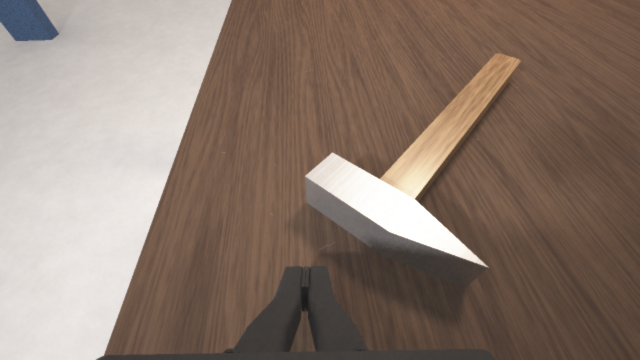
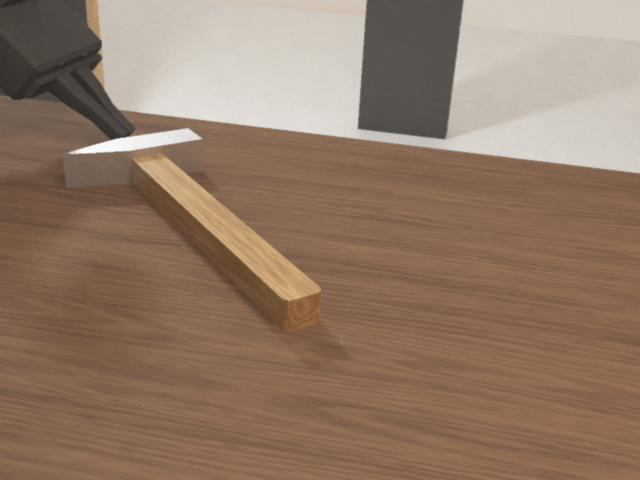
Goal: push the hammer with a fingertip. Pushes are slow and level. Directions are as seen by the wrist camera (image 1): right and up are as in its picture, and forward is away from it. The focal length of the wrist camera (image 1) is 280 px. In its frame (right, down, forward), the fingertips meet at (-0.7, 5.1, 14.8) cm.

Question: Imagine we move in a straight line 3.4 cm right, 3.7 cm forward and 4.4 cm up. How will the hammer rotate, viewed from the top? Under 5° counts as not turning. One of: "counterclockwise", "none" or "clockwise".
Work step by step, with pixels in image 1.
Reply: The push goes from (306, 277) to (360, 191).
In image 1, it goes mostly up.
The center of mass is at (387, 196).
The push's line passes left of the center of mass.
Pushing up, left of the center of mass, turns it clockwise.
Answer: clockwise
